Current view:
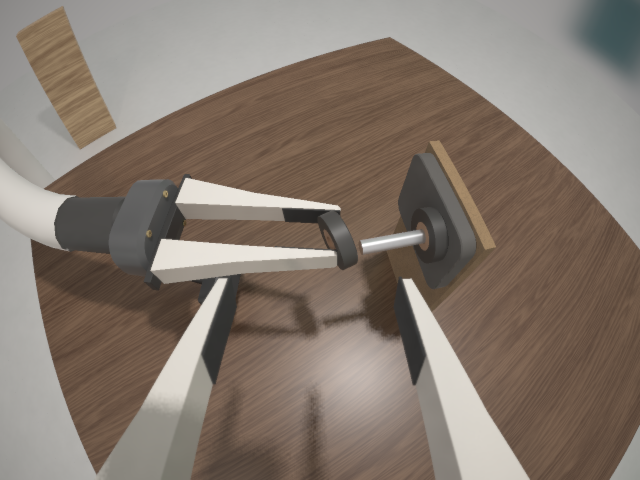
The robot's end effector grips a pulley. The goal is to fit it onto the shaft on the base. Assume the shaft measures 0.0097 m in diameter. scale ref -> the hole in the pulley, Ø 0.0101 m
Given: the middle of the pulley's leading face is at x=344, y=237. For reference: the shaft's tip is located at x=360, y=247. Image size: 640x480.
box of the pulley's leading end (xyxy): [331, 209, 358, 263]
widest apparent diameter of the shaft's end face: 15 px
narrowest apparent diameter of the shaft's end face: 4 px
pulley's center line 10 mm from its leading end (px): x=330, y=243
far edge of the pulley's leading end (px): x=338, y=238
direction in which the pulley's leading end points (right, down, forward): [0.90, -0.41, 0.16]
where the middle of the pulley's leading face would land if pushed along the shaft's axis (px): x=358, y=234
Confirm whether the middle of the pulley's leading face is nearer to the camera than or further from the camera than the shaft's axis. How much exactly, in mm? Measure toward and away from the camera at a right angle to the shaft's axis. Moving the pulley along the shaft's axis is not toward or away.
Can't tell exactly from this view: probably between 1.0 mm nearer and 11.0 mm further. A closer look or another angle would help.
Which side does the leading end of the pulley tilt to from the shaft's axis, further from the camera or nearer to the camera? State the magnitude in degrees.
further, 2°
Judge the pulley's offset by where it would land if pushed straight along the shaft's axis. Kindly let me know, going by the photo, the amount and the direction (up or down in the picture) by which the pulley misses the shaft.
Up, 8.6 mm
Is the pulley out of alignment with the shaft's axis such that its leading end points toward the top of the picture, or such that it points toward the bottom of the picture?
up
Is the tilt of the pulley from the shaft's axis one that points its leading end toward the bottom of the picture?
no
